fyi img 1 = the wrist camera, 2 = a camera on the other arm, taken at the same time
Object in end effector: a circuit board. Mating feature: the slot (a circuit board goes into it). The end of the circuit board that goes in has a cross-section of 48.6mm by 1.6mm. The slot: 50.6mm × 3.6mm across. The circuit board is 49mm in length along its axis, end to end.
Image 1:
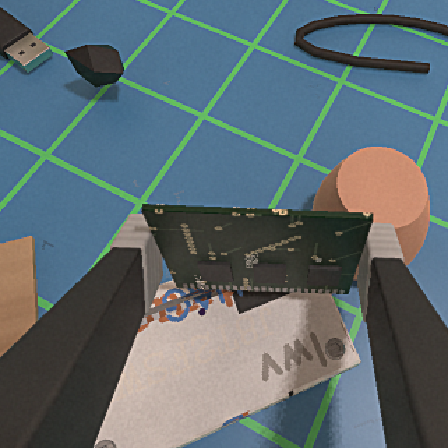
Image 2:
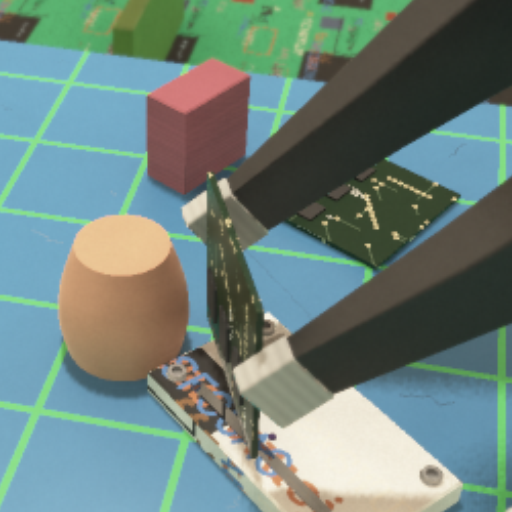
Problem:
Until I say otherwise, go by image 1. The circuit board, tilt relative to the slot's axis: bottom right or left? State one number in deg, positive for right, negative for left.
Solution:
1
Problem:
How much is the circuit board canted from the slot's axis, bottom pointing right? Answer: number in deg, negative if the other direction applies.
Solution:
1
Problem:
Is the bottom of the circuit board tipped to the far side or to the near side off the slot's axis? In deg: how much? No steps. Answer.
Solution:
3° to the near side
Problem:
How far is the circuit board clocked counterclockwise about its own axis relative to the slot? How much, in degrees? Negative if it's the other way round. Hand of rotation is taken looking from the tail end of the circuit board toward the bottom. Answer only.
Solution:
-24
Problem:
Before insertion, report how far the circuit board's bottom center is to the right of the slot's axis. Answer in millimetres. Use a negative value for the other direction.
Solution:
18.5
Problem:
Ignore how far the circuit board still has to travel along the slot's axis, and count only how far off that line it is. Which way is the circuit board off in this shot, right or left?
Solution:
It's off to the right.
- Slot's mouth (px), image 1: [197, 296]
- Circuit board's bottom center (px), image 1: [262, 288]
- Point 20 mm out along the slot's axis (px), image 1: [189, 275]
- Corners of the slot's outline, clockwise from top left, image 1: [106, 325], [277, 259], [281, 270], [109, 338]
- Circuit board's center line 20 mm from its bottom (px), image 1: [261, 262]
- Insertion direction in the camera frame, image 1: [-0.05, 0.57, 0.82]
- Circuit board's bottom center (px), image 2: [231, 384]
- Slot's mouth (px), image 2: [257, 445]
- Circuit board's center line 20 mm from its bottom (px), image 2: [231, 328]
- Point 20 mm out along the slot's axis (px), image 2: [262, 388]
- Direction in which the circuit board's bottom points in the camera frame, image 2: [0.00, 0.74, 0.67]
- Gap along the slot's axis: 2.9 mm
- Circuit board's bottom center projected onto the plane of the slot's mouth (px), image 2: [230, 392]
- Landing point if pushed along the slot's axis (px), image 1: [262, 291]
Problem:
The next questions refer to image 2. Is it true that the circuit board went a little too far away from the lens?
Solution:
Yes
